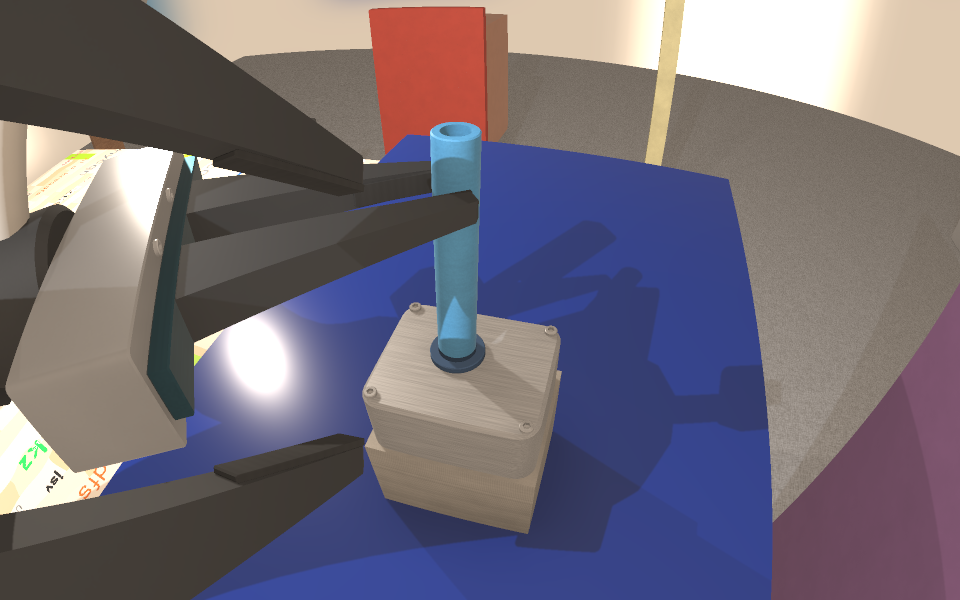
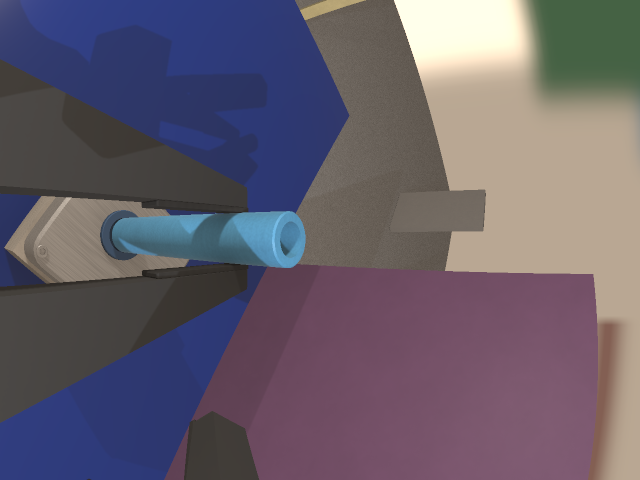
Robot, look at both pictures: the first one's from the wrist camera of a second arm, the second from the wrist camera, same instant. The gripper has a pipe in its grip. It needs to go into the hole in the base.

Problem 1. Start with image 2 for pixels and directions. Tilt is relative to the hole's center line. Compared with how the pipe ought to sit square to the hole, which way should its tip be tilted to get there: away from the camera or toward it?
Away from the camera
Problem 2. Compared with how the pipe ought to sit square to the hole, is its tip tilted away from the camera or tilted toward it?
Toward it
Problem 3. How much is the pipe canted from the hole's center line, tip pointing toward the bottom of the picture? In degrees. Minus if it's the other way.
-1
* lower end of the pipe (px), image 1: (457, 343)
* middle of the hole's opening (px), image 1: (457, 347)
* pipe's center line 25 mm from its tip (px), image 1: (456, 302)
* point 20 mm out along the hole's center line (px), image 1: (454, 315)
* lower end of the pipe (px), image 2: (126, 235)
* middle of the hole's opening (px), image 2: (124, 235)
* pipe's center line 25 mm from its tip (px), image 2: (152, 235)
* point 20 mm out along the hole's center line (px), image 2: (142, 235)
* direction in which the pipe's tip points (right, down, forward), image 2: [-0.88, -0.01, 0.48]
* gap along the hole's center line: 2.6 mm
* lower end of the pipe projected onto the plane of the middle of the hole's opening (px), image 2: (124, 235)
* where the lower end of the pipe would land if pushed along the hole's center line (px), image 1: (457, 347)
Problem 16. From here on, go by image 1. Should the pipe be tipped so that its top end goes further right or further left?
left
